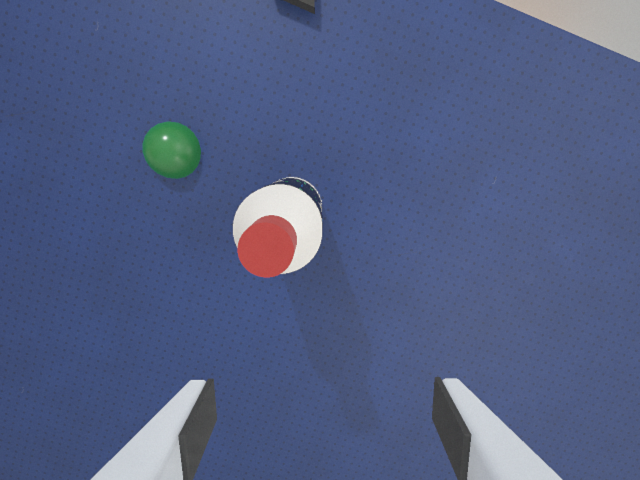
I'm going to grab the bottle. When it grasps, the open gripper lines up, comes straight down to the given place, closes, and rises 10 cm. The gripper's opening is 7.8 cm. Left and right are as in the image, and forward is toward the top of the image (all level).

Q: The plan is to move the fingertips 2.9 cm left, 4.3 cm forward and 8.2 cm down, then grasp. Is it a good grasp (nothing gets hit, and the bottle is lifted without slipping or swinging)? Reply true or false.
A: true
